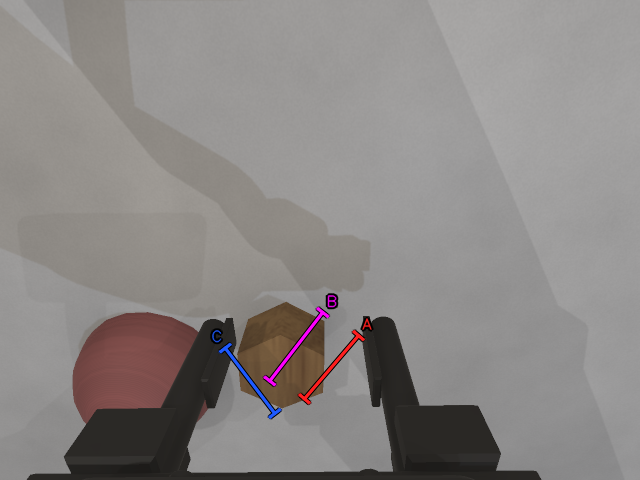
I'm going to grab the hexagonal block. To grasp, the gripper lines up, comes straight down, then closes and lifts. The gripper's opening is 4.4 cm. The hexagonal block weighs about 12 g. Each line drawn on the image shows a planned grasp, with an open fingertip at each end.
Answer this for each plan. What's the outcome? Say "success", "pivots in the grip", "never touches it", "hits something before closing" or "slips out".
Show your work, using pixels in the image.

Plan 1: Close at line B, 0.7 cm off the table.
Open fingertips: (269, 380) and (322, 312)
Way in: clear.
The fingers overlap it by 1.4 cm from their tips.
Width at the pads: 3.2 cm
Once gripped, the pads press on it head-on.
Weight: about 12 g
Center of mass: (284, 354), 0.4 cm horizontally from the middle of where it's gripped
The pads can hold that.
Answer: success
